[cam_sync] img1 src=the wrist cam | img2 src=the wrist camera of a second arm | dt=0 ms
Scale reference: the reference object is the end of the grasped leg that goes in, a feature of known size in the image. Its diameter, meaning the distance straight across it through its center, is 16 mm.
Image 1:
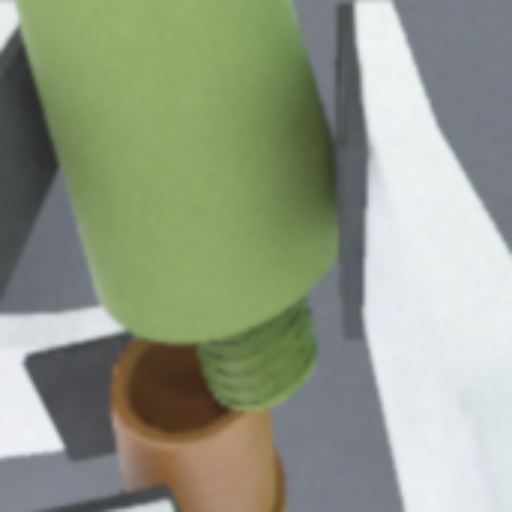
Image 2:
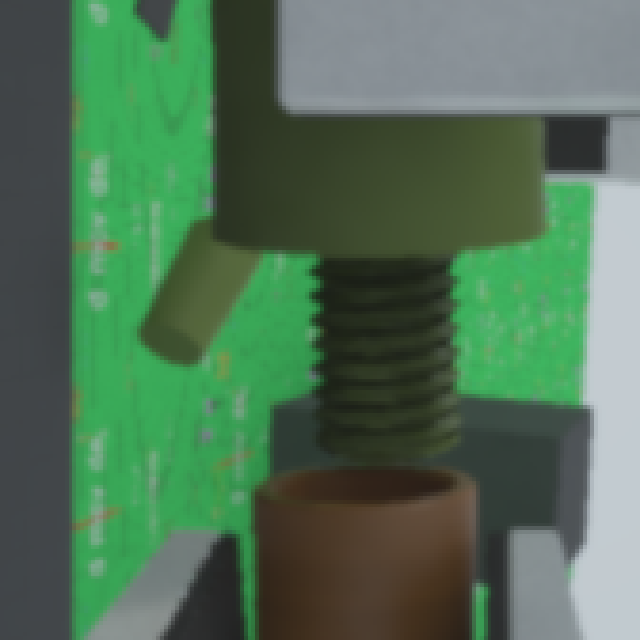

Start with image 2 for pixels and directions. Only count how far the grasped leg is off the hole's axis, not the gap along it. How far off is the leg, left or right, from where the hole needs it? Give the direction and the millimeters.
2 mm right
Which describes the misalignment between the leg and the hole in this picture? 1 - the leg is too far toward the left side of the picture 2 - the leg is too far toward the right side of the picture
2
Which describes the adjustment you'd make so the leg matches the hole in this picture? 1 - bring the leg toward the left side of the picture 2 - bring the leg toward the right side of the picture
1
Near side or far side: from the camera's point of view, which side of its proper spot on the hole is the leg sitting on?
Far side
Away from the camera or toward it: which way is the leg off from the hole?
away
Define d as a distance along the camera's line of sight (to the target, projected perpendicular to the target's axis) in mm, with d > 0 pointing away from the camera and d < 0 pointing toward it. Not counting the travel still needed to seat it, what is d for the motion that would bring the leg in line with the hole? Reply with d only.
-10
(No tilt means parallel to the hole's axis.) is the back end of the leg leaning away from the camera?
no
